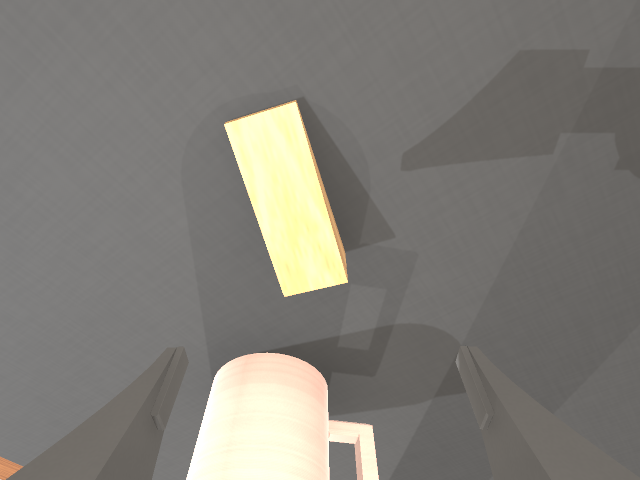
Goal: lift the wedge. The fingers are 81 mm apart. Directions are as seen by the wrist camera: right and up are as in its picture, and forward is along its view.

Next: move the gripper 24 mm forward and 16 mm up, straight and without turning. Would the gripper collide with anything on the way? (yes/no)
no
